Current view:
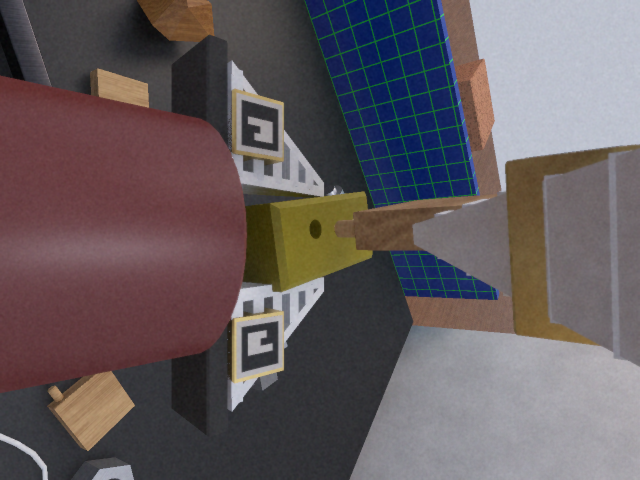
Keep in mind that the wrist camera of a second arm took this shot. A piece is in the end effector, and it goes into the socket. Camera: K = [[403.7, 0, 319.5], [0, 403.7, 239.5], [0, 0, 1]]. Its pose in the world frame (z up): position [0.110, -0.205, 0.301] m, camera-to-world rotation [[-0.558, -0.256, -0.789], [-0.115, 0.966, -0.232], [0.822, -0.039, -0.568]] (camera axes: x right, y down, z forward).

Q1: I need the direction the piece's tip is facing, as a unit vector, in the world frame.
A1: [-0.08, -0.05, -1.00]
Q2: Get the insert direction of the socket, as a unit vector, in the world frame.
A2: [-0.05, -0.02, -1.00]
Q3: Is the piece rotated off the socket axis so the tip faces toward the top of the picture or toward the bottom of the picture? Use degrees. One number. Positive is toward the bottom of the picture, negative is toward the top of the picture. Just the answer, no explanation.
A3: -1
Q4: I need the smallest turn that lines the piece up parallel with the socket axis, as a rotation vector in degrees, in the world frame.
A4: [2, -2, 0]
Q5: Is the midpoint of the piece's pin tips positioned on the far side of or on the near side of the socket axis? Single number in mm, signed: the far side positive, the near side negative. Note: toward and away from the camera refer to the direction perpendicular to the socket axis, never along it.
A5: 1.3
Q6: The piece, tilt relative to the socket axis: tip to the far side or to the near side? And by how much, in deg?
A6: Far side, 2°
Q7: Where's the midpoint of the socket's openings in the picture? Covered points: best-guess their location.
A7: [339, 223]
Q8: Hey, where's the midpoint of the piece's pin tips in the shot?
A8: [361, 223]
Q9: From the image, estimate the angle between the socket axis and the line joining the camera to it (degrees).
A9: 55°
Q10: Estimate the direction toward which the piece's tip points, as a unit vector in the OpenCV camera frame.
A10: [-0.77, 0.01, 0.64]
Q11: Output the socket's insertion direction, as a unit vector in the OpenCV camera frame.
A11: [-0.79, 0.03, 0.61]
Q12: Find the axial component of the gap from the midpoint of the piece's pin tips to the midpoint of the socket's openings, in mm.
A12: 8.3 mm
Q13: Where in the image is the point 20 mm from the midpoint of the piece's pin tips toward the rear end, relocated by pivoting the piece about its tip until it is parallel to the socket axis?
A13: [418, 219]
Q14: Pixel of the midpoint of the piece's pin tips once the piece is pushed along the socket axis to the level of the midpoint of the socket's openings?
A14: [341, 224]
